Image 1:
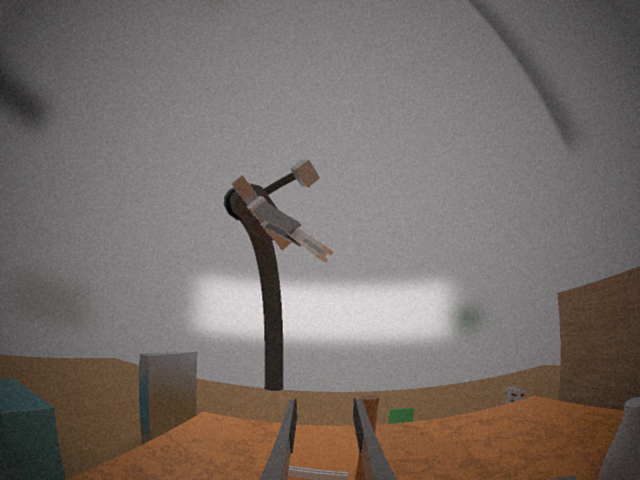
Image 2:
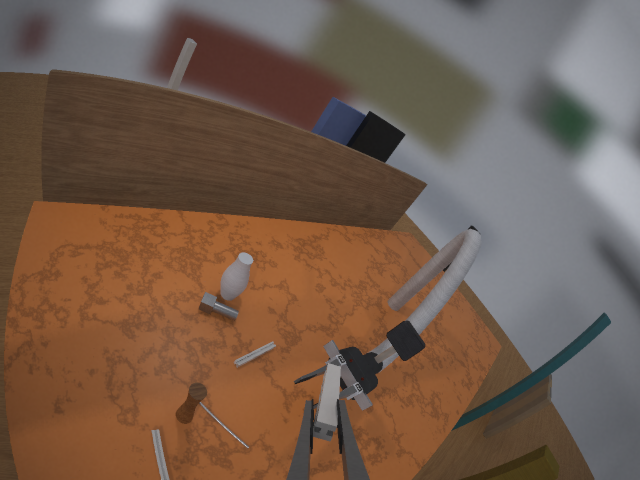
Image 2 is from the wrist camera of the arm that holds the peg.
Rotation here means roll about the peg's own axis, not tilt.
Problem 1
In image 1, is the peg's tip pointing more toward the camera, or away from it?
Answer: Toward
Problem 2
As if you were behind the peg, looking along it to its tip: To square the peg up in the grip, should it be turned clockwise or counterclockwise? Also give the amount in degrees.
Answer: 18 degrees counterclockwise
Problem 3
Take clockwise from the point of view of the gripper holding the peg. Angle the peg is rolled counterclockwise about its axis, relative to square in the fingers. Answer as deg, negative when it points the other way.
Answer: -18
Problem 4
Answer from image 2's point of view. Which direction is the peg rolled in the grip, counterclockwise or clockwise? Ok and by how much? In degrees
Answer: 18 degrees clockwise
